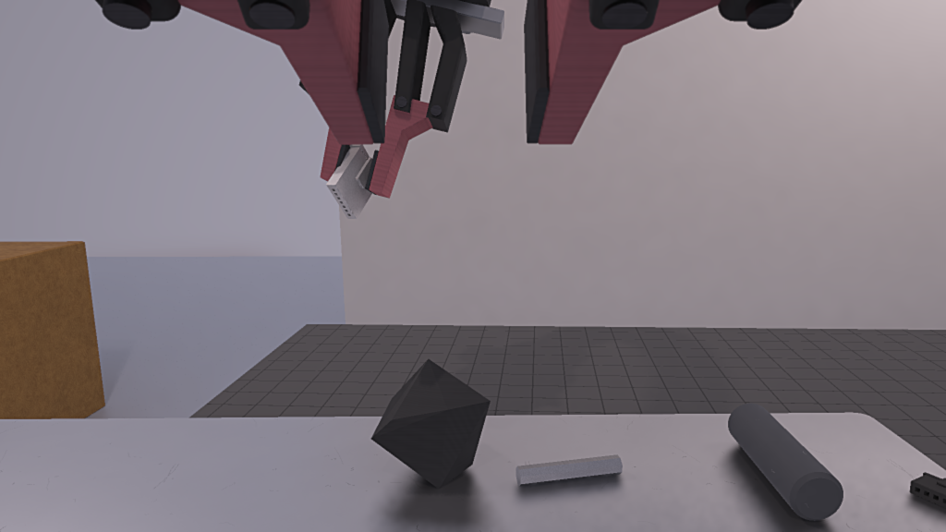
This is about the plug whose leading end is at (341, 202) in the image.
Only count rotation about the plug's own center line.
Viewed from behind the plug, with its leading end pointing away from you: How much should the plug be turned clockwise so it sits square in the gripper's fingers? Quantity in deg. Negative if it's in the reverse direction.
-26
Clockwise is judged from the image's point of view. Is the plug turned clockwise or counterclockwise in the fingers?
counterclockwise
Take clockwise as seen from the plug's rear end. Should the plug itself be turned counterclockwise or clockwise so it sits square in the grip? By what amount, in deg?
26 degrees counterclockwise
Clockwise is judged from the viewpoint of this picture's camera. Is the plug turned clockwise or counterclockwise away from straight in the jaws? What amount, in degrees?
26 degrees counterclockwise
